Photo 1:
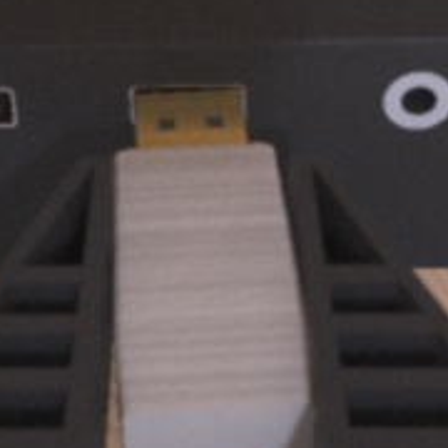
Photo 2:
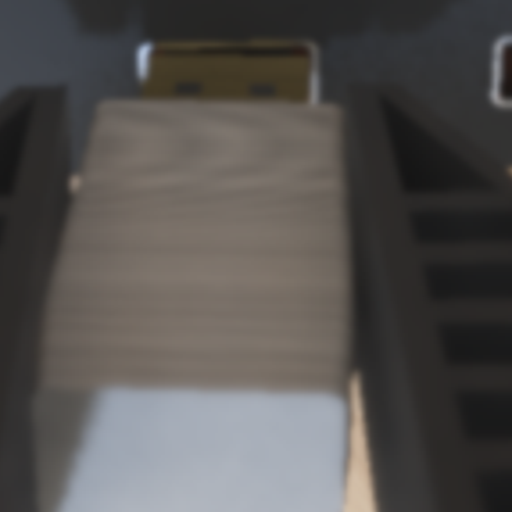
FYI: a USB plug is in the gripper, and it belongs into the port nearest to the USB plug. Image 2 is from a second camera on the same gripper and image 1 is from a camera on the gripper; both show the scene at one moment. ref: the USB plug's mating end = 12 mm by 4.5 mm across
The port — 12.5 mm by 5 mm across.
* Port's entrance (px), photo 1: (187, 104)
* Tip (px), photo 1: (187, 106)
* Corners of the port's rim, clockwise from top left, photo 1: (132, 87), (241, 86), (242, 120), (134, 122)
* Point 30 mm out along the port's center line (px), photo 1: (186, 317)
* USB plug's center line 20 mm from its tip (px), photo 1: (199, 236)
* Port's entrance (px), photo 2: (228, 76)
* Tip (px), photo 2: (229, 81)
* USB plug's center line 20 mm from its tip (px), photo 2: (214, 223)
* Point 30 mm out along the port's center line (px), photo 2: (237, 307)
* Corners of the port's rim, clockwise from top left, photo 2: (144, 48), (312, 44), (312, 105), (146, 108)
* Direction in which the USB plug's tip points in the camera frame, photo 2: [0.04, -0.40, 0.91]
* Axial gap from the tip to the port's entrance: 0.5 mm
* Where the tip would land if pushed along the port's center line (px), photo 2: (228, 78)
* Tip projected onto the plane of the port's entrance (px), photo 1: (187, 103)
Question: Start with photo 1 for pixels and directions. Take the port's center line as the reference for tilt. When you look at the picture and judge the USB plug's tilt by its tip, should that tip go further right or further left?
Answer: The tip should go further right.
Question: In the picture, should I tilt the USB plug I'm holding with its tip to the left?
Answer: No
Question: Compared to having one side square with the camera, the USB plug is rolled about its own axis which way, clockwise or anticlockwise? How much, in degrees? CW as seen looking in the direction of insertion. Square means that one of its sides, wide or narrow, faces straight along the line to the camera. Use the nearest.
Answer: 3° clockwise
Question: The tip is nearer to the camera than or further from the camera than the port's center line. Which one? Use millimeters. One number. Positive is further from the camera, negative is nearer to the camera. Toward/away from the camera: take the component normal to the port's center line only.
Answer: -0.1
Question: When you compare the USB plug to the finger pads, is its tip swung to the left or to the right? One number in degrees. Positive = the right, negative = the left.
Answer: -4
